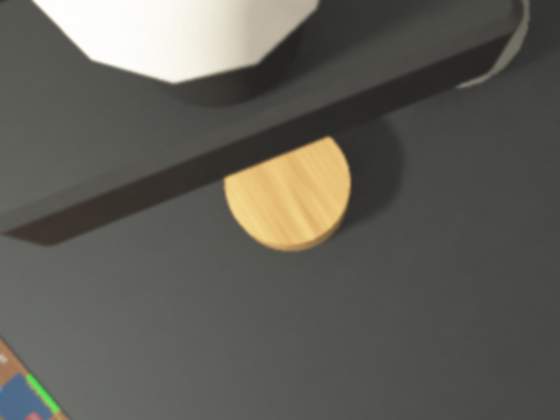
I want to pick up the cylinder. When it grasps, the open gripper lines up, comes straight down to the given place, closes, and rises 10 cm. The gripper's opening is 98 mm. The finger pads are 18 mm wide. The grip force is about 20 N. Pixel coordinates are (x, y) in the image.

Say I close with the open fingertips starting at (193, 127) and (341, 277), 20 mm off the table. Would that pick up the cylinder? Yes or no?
Yes
